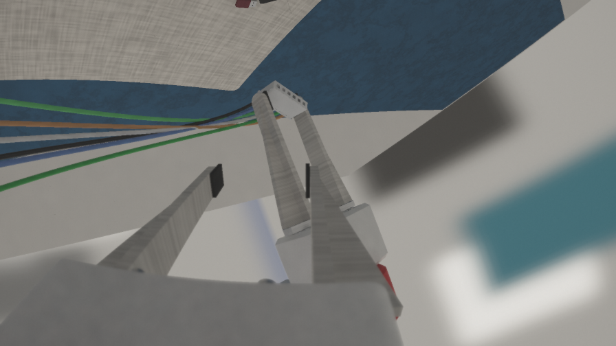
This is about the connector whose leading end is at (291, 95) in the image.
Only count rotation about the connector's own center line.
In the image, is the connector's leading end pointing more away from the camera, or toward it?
toward
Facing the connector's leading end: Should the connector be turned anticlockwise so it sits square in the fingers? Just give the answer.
yes
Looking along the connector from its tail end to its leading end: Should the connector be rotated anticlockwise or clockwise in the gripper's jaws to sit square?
clockwise
